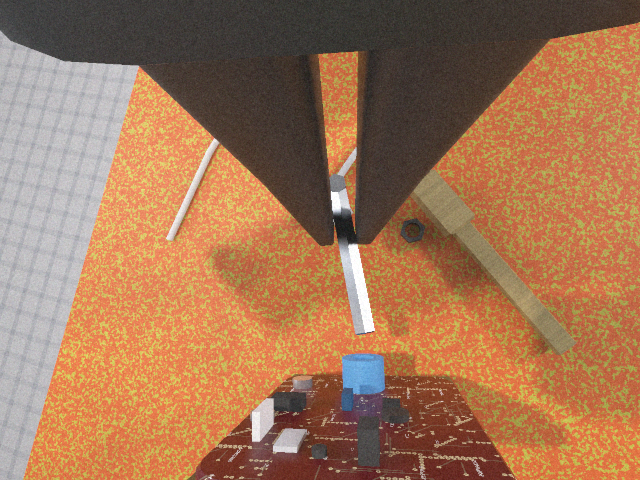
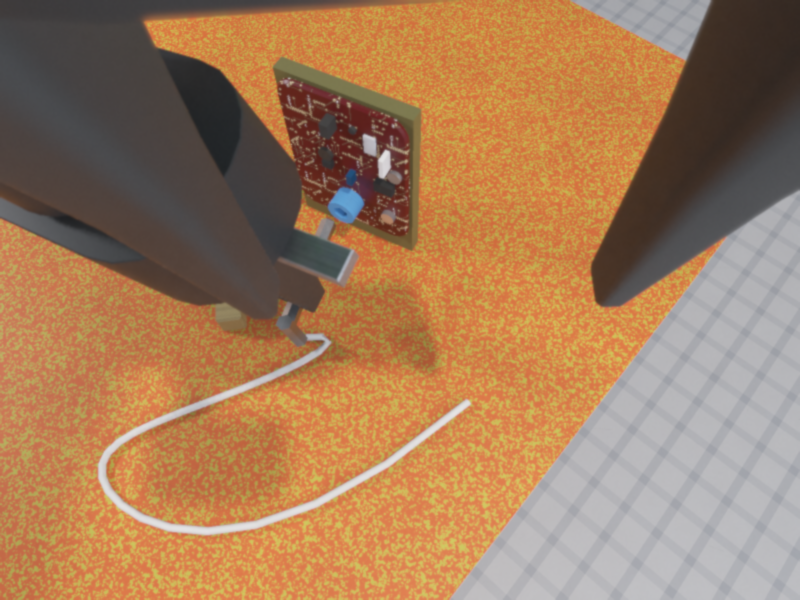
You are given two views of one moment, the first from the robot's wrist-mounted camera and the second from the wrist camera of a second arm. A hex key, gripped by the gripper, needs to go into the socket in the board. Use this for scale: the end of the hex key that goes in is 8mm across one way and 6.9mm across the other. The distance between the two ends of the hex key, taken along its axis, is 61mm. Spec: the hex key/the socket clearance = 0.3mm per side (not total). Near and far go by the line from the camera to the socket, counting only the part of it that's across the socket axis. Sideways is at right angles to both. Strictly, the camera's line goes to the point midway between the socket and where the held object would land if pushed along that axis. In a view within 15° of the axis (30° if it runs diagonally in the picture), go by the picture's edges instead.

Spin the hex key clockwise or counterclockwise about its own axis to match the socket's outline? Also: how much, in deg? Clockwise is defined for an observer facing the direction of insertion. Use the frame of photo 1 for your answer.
6° clockwise
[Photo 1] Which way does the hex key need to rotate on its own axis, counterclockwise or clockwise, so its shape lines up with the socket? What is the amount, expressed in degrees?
6° clockwise
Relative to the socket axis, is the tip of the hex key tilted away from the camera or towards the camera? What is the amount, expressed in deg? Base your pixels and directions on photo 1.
7° towards
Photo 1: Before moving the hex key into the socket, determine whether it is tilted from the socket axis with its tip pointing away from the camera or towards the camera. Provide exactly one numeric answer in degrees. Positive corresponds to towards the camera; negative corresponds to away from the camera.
+7
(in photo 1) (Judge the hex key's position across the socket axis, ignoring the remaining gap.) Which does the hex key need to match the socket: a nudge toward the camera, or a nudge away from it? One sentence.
It needs a nudge away from the camera.
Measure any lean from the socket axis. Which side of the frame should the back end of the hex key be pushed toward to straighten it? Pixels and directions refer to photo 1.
Right
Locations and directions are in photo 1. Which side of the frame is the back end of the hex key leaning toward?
Left
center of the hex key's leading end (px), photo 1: (365, 333)
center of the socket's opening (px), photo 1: (362, 357)
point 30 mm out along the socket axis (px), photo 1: (359, 273)
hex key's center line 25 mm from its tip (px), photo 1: (351, 265)
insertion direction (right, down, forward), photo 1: [0.02, 0.99, -0.13]
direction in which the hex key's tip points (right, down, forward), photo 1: [0.17, 0.95, -0.25]
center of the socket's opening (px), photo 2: (340, 213)
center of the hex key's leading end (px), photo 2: (329, 221)
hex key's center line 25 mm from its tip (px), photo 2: (311, 265)
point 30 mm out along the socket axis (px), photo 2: (310, 258)
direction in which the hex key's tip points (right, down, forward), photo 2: [0.30, -0.89, 0.34]
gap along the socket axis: 8.7 mm
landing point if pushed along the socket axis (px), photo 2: (337, 209)
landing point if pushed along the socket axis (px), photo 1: (366, 358)
